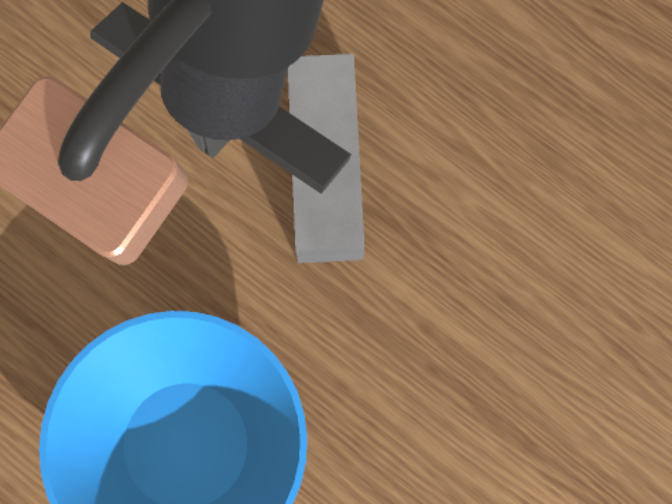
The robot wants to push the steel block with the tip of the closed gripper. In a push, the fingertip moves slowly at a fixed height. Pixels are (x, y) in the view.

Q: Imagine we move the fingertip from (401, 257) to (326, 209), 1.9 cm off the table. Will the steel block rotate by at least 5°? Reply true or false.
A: true
